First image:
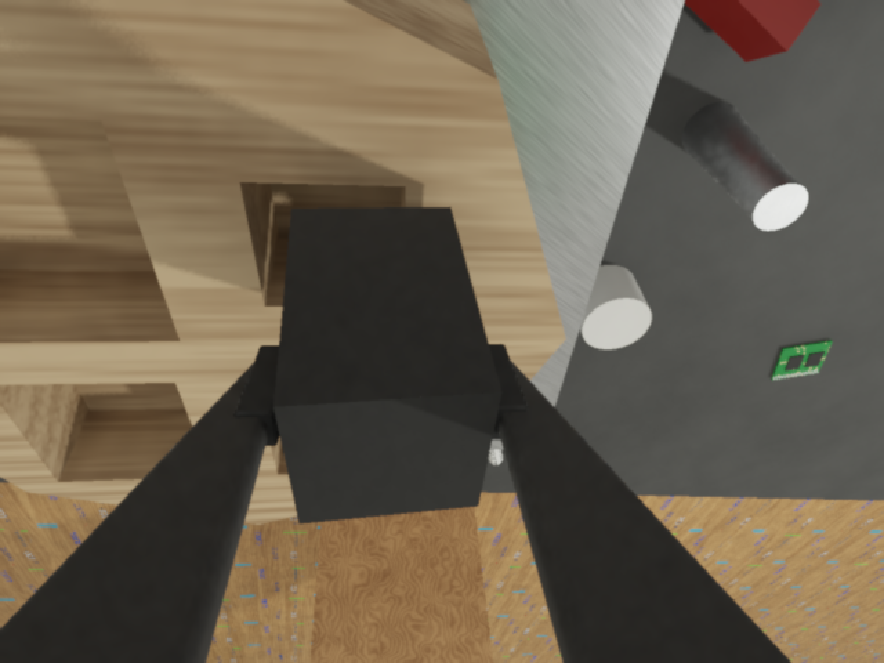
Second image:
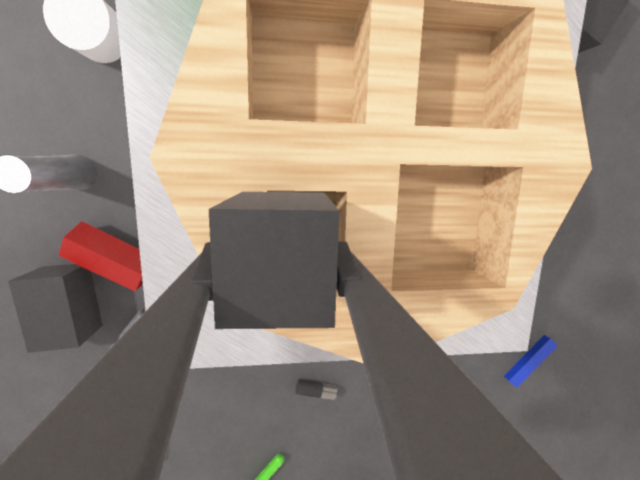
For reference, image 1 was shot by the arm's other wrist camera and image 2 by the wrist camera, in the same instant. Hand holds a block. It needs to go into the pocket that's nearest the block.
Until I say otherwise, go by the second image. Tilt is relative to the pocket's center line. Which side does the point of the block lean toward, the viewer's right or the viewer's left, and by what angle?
The viewer's right, 4°
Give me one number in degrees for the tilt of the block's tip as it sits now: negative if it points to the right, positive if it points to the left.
-4°
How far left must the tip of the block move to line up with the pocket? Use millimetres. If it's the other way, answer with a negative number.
-11.4
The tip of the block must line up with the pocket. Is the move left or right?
right
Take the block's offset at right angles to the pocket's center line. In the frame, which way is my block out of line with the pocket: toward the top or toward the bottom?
top
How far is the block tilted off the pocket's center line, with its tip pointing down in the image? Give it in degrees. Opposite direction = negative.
-1
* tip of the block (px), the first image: x=374, y=270
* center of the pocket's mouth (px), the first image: x=329, y=251
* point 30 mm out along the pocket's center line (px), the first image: x=321, y=331
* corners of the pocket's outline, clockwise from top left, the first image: x=239, y=182, x=405, y=186, x=402, y=306, x=264, y=306
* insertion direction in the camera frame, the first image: [-0.09, -0.70, 0.70]
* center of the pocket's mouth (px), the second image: x=307, y=230
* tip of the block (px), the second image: x=283, y=231
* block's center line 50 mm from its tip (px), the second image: x=276, y=263
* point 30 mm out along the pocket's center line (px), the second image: x=313, y=244
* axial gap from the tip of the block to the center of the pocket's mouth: 7.2 mm
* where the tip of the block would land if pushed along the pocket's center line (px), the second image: x=283, y=229
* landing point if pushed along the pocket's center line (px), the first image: x=374, y=253
